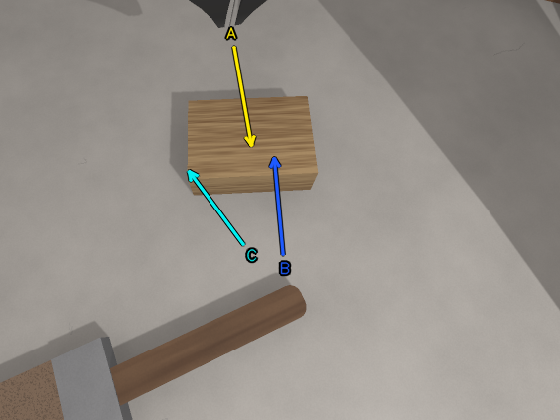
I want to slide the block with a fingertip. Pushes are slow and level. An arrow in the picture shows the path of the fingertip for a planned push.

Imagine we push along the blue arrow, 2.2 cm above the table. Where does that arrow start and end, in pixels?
From (283, 254) to (274, 158)

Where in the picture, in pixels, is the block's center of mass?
(250, 145)

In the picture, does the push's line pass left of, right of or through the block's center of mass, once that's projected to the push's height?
Right of it

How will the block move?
It slides, and turns counterclockwise by about 10° (seen from above).
